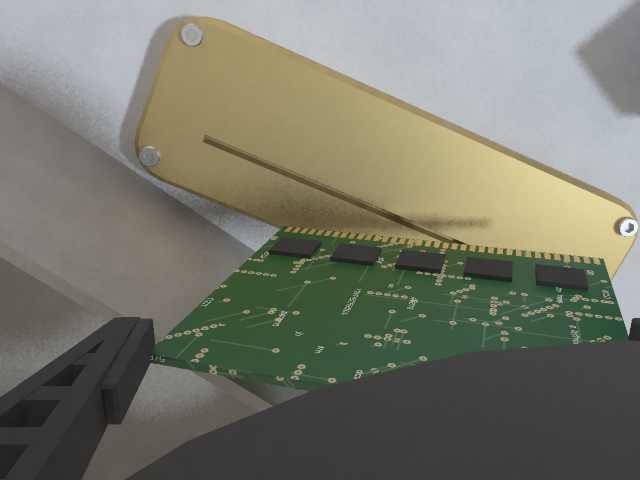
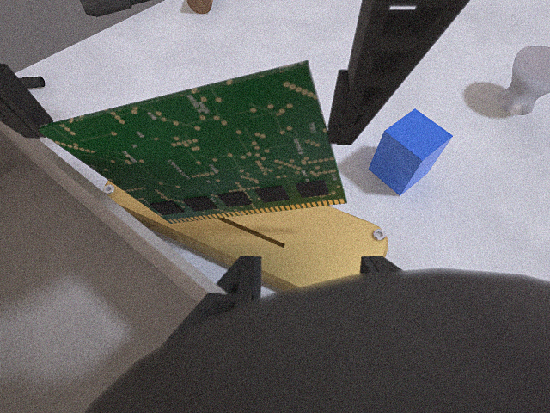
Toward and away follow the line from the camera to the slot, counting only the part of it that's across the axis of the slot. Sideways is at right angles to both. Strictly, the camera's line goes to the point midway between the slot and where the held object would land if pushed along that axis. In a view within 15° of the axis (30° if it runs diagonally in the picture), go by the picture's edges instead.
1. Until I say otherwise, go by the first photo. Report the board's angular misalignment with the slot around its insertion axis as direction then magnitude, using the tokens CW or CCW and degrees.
CCW 23.1
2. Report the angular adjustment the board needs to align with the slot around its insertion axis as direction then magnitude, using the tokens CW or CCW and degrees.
CW 23.1
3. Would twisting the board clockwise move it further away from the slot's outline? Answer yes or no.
No
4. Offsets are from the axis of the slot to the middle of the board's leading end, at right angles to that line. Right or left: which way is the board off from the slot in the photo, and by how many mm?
Right, 16.1 mm
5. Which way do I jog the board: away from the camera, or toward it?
toward
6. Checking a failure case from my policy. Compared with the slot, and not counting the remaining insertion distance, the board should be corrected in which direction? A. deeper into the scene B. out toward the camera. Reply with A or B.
B
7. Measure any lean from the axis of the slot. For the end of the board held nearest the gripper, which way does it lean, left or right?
left
